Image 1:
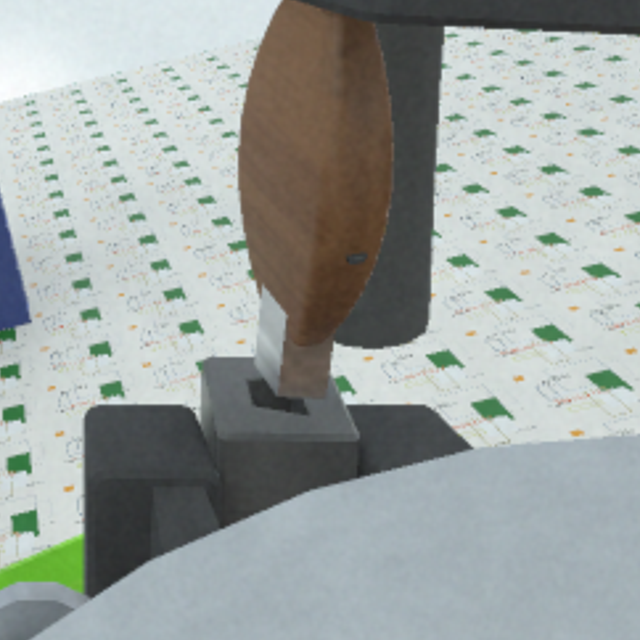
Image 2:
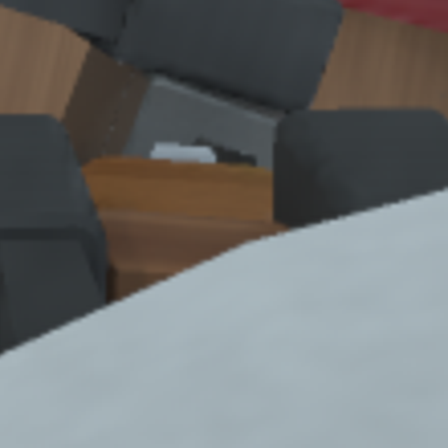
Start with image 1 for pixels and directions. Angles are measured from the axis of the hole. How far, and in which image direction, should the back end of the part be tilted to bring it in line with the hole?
2° to the left
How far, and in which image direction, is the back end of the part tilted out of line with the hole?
2° to the right
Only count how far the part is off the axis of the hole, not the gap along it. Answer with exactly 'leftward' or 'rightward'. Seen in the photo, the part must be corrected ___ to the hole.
leftward
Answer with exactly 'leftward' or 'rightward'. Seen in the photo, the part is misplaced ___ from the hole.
rightward
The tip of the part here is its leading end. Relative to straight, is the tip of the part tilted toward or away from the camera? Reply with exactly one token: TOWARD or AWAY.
AWAY
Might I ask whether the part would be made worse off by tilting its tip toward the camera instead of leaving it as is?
No
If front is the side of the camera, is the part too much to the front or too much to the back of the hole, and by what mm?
Too much to the front, 3.4 mm.
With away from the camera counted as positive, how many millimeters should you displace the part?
3.4 mm
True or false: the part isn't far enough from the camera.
True
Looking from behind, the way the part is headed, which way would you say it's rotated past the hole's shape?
Counterclockwise.
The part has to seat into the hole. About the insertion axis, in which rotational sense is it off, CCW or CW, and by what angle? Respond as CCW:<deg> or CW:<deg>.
CCW:18
